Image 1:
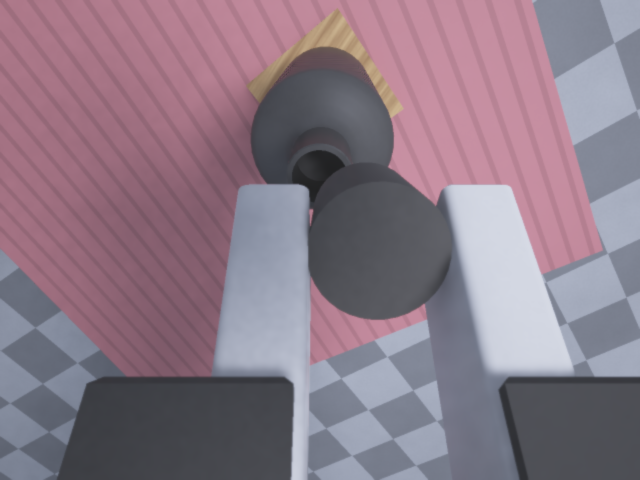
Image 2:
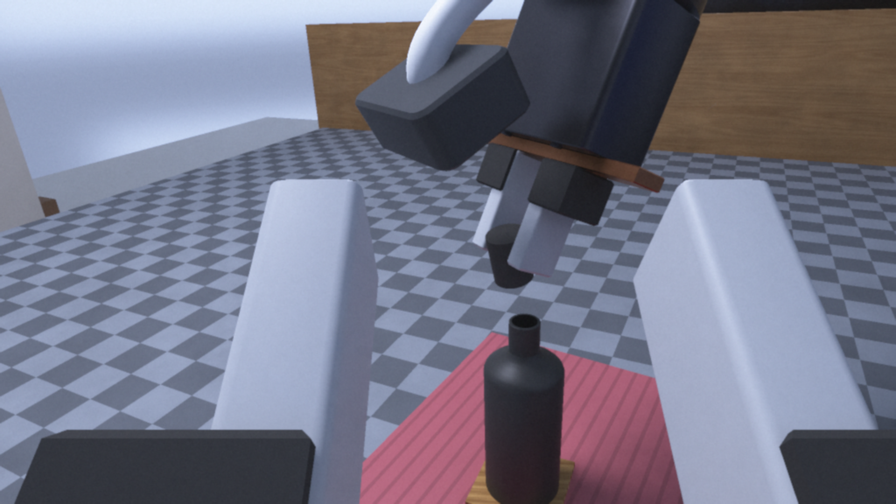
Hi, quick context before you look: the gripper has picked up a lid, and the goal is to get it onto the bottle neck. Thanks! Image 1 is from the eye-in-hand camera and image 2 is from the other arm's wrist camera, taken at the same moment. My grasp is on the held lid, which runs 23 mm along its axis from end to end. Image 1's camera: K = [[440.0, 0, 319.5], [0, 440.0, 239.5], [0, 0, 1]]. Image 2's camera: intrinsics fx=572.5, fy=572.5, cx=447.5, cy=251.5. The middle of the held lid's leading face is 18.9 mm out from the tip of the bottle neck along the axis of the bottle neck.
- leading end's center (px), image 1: [364, 214]
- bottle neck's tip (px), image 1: [319, 177]
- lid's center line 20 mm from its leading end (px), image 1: [376, 246]
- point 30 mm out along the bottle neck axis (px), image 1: [315, 242]
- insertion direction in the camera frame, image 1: [0.02, -0.46, 0.89]
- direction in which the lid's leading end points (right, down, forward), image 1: [0.02, -0.27, 0.96]
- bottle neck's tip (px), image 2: [524, 321]
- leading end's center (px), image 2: [514, 277]
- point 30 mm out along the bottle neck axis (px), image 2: [525, 262]
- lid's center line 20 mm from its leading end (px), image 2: [506, 240]
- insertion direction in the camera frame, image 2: [0.04, 0.91, 0.40]
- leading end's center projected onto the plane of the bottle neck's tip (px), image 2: [513, 313]
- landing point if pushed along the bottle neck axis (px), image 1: [358, 177]
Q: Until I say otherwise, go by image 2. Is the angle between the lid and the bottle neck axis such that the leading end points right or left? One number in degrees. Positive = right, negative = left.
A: 9.6
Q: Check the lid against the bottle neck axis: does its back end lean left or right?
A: left
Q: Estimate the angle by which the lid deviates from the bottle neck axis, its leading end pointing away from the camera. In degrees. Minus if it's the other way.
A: 7.1
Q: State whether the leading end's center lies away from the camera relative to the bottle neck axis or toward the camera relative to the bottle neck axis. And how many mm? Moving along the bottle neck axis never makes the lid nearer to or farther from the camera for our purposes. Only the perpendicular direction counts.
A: away, 6.8 mm
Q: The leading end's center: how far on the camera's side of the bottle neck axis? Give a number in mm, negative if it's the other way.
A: -6.8
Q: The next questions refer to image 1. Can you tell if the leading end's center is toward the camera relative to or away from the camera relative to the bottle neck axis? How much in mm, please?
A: away, 0.6 mm
